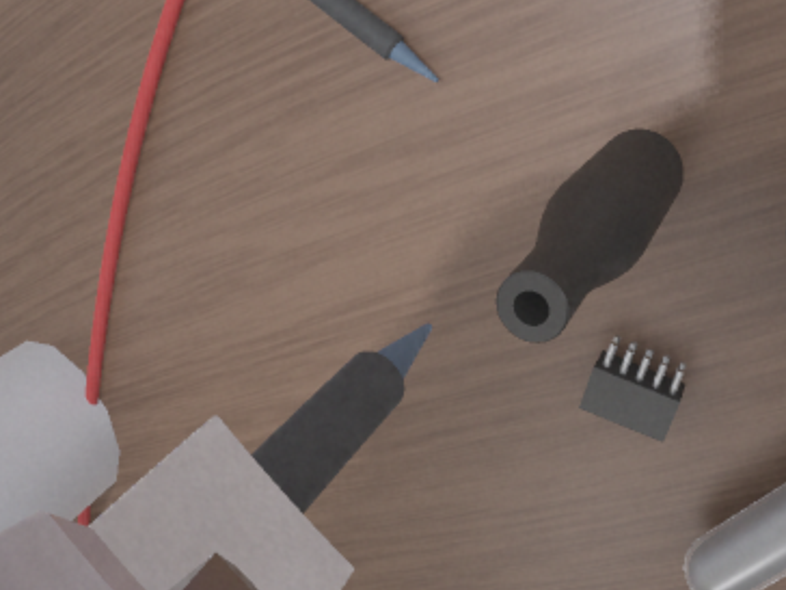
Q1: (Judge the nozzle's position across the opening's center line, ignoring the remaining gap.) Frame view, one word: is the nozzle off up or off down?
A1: up
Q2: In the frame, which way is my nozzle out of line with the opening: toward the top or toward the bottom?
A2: top
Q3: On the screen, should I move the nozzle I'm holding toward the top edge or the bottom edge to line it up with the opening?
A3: bottom
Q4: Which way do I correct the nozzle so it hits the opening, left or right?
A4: right
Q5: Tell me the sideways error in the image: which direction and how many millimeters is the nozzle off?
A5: Left, 6 mm
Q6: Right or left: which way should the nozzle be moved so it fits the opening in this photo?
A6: right
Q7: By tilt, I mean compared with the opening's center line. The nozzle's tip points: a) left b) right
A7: b
